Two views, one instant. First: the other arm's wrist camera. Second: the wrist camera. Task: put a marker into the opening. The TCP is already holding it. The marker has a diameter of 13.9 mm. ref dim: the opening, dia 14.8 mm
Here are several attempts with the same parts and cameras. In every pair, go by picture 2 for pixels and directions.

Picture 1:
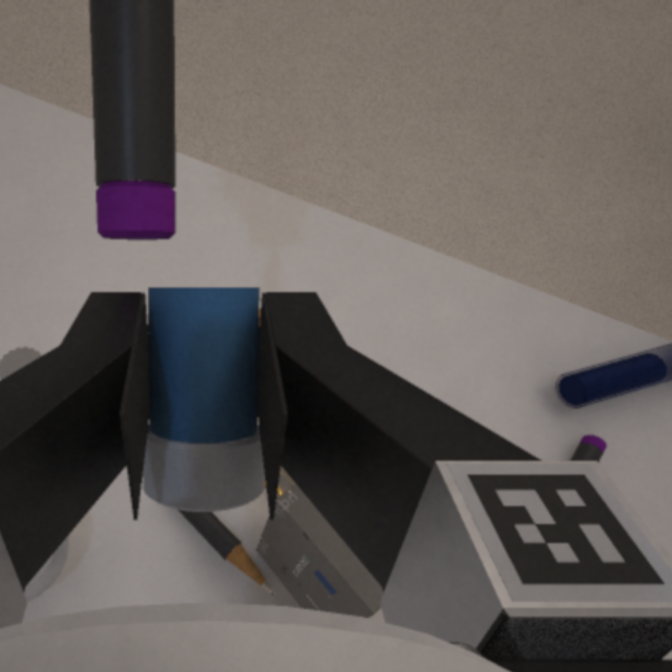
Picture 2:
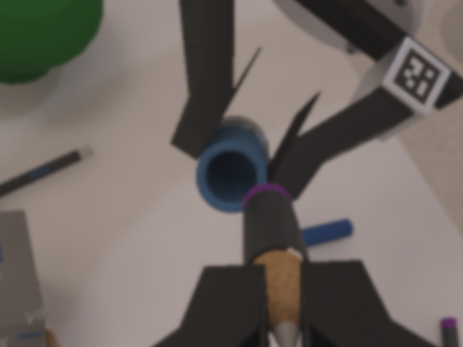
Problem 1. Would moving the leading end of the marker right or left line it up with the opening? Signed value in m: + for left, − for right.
0.0102
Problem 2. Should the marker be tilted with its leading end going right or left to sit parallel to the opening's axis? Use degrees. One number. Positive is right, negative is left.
1
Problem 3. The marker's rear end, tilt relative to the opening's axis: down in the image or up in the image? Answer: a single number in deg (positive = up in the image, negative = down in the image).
2
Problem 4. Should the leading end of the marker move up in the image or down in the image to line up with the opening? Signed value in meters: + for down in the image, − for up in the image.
-0.0060
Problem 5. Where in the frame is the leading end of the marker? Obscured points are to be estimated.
(267, 208)

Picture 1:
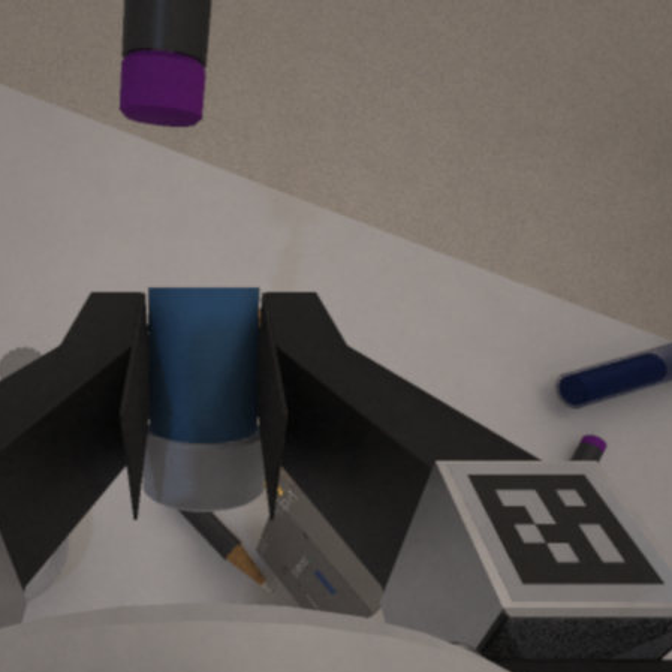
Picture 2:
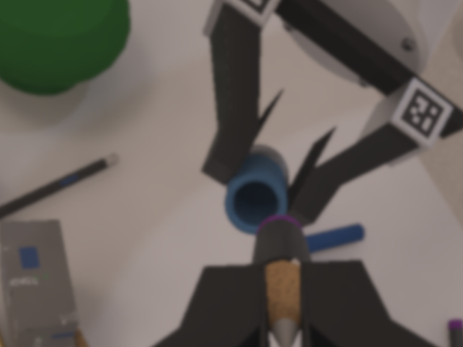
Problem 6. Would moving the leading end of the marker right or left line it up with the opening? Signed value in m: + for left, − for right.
0.0076
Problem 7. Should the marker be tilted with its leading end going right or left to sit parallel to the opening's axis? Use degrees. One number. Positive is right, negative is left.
0
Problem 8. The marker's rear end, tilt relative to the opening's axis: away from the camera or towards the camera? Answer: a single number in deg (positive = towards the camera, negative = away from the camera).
9
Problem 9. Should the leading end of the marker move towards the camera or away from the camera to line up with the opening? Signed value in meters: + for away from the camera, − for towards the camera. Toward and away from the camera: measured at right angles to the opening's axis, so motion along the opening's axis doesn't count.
-0.0014
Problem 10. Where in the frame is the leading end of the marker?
(280, 239)
